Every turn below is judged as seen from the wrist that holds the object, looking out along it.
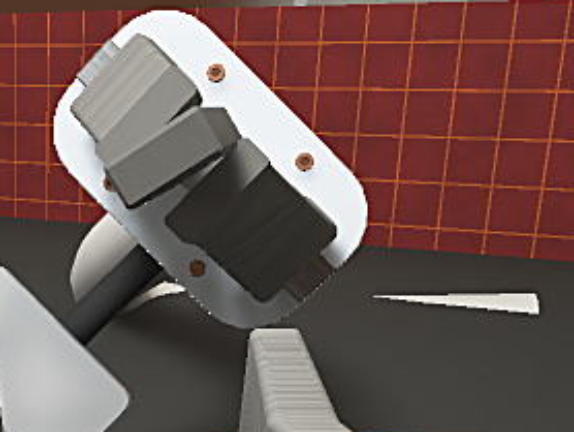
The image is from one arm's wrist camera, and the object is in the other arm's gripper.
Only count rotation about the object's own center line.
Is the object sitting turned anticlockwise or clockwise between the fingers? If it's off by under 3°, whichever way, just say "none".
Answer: anticlockwise
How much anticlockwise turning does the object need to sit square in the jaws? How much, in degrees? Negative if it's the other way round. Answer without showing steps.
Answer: -14
